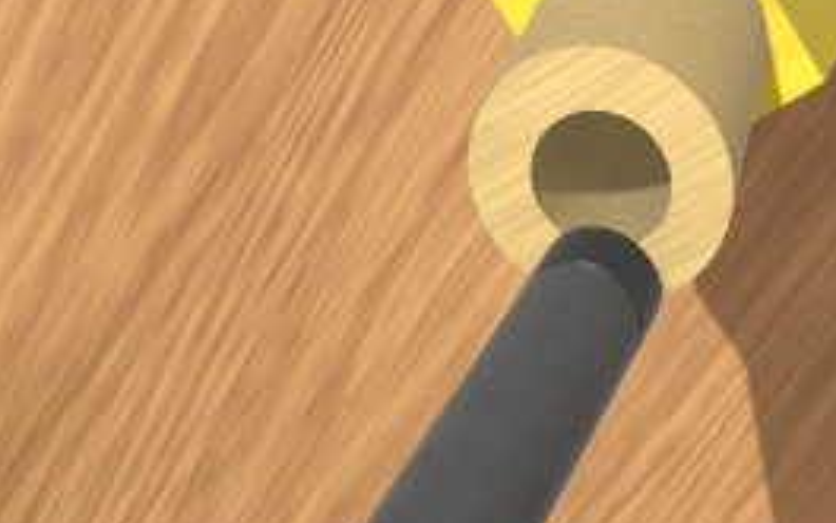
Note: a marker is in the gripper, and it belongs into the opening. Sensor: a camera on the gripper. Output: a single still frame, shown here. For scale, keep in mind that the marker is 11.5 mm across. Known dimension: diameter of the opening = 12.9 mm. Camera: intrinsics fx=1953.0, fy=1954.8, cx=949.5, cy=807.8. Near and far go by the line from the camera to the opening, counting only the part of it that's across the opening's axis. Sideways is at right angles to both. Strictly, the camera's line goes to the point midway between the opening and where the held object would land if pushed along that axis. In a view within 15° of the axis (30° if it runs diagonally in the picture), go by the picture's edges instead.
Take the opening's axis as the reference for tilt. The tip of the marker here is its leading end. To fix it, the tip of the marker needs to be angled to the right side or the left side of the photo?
It needs to be angled to the left side.

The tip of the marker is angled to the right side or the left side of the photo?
It is angled to the right side.

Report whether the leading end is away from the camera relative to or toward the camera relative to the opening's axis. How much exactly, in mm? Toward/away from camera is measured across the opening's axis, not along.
Away, 8.6 mm

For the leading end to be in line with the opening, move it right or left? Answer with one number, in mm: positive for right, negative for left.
-3.2

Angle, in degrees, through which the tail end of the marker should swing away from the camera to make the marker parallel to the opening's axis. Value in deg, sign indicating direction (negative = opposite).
-5

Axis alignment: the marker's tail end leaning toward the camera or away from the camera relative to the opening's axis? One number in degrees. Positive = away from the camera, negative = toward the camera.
5
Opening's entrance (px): (601, 181)
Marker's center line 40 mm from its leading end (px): (470, 504)

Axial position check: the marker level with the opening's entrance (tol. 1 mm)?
Yes
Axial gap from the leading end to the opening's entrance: 0.8 mm
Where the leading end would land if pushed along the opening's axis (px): (605, 276)
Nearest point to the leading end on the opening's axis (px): (600, 184)
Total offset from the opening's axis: 9.2 mm
